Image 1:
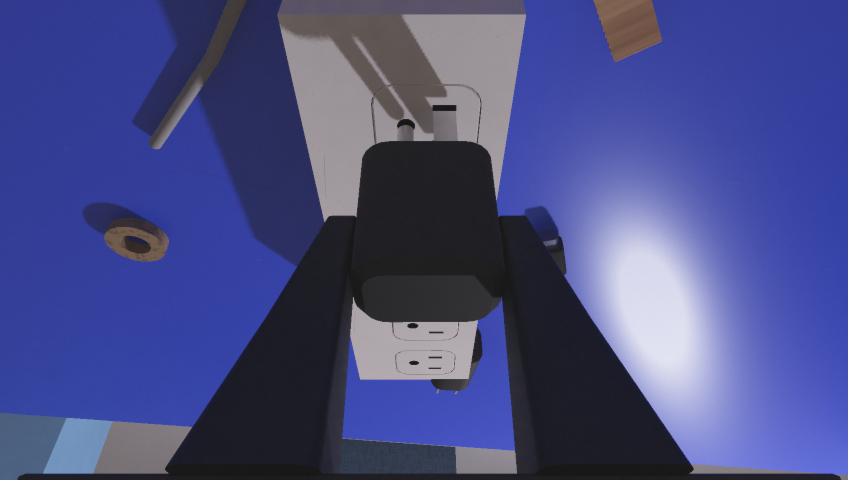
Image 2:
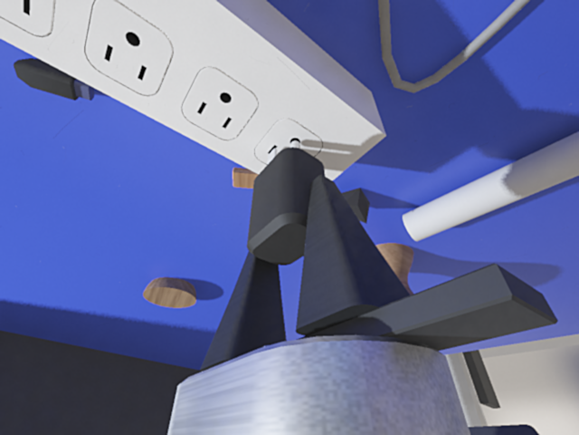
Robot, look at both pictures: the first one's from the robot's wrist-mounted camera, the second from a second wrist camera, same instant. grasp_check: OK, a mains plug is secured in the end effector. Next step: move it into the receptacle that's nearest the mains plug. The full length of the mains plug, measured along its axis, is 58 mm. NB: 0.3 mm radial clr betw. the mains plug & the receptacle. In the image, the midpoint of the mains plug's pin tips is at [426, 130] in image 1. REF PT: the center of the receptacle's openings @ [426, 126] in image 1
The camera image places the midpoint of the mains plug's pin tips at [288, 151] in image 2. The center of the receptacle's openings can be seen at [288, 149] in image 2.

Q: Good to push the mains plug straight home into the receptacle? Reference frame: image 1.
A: Yes. It's lined up and straight, so slide it straight in.
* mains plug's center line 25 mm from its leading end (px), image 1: [426, 193]
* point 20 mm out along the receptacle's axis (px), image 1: [426, 174]
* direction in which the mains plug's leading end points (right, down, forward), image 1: [-0.01, -0.78, 0.63]
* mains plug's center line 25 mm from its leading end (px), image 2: [288, 186]
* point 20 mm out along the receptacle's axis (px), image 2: [287, 176]
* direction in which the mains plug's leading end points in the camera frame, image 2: [0.00, -0.78, 0.62]
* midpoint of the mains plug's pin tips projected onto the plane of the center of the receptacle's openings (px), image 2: [288, 149]
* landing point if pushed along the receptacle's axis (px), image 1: [425, 125]

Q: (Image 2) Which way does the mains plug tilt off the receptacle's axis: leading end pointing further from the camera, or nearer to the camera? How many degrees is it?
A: 0°
